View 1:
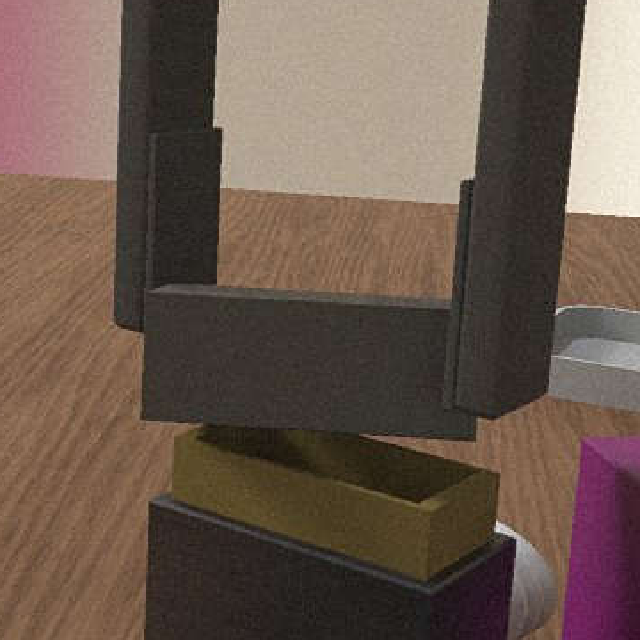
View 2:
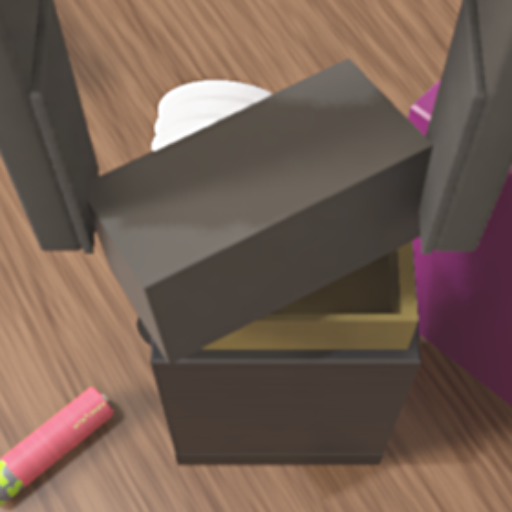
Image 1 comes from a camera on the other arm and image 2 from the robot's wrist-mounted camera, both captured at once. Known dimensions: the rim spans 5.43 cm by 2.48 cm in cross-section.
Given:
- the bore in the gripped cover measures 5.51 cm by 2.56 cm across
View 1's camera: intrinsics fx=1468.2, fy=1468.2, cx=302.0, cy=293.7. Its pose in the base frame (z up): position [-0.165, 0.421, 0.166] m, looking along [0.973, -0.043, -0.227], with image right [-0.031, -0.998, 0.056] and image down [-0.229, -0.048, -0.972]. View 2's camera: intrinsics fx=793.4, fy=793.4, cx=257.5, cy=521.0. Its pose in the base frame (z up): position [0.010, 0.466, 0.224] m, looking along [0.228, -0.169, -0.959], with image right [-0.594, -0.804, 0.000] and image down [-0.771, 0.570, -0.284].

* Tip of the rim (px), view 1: [334, 454]
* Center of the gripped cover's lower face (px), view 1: [313, 419]
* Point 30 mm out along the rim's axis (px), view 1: [344, 292]
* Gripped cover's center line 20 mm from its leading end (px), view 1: [319, 309]
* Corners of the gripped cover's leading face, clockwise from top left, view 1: [140, 420], [169, 399], [471, 418], [476, 442]
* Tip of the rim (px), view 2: [286, 269]
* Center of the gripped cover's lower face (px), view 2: [264, 254]
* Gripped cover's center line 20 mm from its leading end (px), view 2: [254, 176]
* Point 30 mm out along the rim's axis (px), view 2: [292, 169]
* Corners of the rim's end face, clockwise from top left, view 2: [161, 219], [411, 219], [417, 320], [157, 320]
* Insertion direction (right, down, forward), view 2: [0.00, 0.28, 0.96]
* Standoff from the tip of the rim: 5.5 mm
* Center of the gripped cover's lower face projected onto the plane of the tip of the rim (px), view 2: [263, 269]
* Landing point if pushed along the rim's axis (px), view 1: [311, 448]
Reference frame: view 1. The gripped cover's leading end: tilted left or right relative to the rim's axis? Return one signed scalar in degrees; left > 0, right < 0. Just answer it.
-1
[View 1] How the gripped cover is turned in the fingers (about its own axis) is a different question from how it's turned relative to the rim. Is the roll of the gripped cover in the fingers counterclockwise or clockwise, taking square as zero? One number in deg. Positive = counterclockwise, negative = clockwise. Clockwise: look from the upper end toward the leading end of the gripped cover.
29
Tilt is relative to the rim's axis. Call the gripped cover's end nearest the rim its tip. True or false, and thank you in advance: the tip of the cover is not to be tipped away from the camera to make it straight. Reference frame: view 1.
False
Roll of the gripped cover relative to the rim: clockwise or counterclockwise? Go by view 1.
Counterclockwise
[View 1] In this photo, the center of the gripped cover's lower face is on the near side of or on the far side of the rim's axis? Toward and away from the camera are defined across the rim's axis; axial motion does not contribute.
Far side
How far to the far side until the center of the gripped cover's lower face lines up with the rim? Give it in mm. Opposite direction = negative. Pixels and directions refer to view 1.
-2.5
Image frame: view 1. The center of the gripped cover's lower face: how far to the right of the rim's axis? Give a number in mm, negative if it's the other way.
-4.2
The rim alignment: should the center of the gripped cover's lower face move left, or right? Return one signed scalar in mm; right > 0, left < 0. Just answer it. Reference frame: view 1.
4.2
